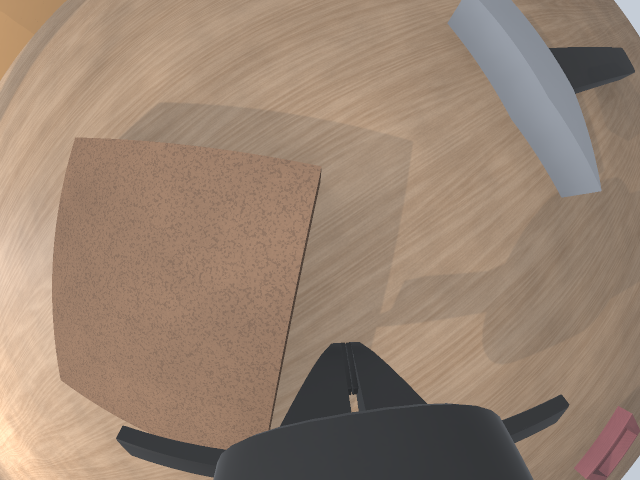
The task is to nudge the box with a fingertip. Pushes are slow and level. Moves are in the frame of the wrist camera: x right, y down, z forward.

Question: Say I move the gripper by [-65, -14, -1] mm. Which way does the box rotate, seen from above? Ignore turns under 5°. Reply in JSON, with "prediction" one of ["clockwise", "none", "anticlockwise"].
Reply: {"prediction": "none"}

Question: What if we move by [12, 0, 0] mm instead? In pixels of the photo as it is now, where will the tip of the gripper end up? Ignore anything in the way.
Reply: [376, 344]
